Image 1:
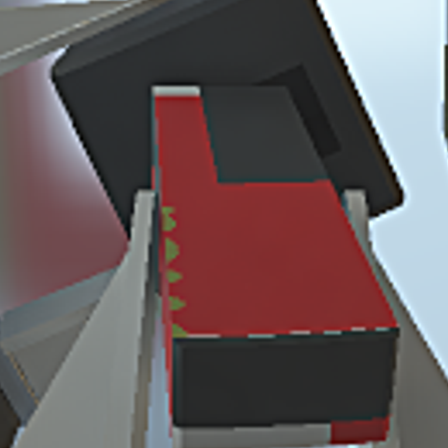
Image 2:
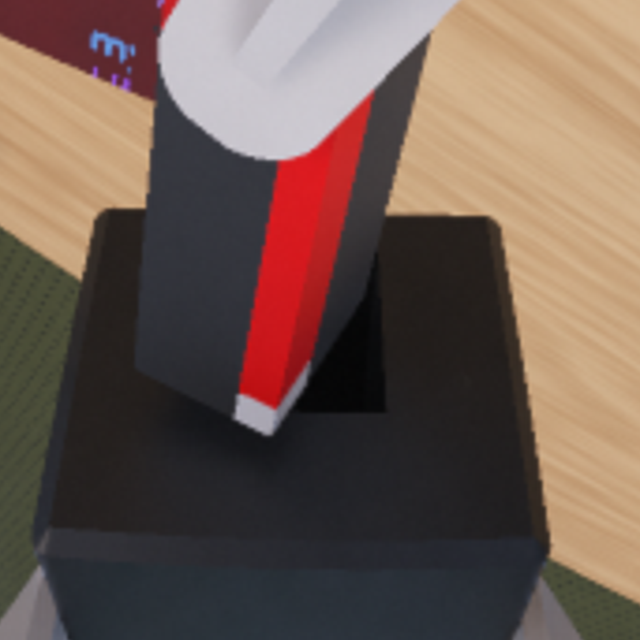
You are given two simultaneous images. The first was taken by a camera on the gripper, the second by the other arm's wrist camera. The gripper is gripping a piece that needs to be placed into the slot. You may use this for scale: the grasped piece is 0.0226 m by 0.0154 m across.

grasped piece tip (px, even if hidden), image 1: (218, 126)
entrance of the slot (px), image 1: (257, 135)
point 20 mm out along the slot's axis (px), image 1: (260, 169)
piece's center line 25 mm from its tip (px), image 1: (232, 185)
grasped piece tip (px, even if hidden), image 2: (253, 336)
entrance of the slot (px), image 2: (301, 321)
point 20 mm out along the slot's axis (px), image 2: (305, 190)
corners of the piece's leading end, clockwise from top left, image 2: (242, 253), (353, 302), (266, 432), (143, 371)
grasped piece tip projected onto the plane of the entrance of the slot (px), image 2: (254, 356)
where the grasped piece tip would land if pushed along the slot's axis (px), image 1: (219, 121)
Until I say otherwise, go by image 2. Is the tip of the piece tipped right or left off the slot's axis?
left
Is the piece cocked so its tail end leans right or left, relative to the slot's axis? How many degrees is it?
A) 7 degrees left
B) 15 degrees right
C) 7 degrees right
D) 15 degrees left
C
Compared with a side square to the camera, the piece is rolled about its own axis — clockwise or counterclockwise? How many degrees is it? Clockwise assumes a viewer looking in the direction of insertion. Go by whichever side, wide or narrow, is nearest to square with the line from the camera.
20 degrees clockwise
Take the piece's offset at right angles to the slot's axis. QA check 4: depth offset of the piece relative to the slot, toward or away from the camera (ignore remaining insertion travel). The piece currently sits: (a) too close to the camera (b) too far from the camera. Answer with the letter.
a
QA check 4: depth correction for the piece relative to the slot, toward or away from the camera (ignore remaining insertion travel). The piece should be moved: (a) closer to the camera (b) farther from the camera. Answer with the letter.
b
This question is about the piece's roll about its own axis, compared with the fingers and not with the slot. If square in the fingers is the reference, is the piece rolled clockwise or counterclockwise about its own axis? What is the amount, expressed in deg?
2 degrees clockwise
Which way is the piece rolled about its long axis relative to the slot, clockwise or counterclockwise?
clockwise
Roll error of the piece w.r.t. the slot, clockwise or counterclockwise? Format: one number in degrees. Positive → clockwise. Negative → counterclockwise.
25
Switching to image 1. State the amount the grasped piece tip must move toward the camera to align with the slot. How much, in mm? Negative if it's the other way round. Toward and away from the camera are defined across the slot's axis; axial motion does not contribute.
-2.7
